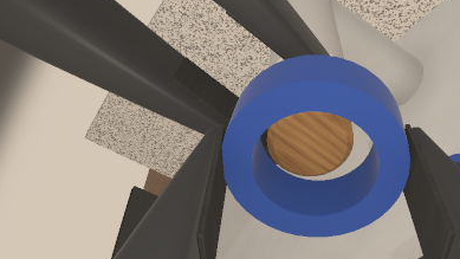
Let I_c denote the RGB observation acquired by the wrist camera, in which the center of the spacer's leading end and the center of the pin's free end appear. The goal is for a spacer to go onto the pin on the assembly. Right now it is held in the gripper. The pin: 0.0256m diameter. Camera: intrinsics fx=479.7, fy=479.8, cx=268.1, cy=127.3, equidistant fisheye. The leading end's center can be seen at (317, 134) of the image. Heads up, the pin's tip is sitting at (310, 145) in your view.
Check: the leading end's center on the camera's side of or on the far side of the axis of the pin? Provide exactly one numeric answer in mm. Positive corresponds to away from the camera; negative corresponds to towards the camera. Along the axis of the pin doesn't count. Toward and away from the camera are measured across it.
-5
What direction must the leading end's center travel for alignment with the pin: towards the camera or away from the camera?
away
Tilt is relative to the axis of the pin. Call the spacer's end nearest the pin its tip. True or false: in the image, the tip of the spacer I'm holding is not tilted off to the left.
True
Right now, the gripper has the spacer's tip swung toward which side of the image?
Right
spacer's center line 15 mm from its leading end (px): (315, 164)
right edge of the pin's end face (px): (347, 143)
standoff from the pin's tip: 2 mm
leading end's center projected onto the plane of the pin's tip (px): (316, 131)
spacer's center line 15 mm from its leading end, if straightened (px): (318, 164)
